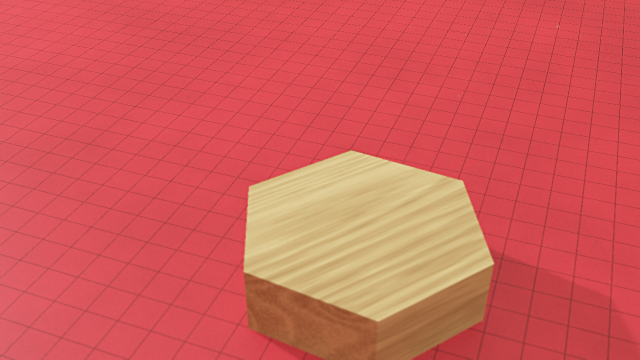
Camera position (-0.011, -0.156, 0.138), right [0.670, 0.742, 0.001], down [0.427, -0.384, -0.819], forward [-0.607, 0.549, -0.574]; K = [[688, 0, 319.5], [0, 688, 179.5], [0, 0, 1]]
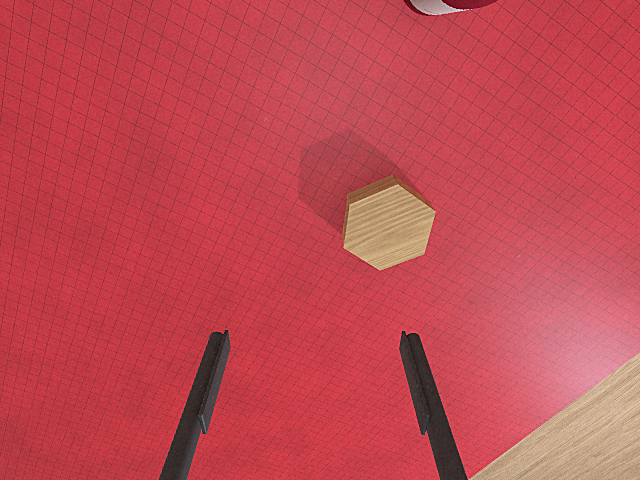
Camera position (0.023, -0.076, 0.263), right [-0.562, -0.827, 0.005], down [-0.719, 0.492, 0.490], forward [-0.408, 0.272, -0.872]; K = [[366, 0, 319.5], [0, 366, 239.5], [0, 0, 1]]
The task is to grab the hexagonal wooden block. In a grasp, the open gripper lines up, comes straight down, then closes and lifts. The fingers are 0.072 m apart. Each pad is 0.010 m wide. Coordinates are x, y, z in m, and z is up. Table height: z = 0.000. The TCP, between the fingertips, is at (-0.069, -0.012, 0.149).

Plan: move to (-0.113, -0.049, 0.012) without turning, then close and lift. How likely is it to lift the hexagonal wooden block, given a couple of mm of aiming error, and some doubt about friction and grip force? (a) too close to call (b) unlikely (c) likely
c

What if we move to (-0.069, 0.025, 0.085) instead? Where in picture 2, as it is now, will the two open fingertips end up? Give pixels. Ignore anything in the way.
(205, 286) and (325, 287)

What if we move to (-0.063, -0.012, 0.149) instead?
(220, 329) and (393, 330)
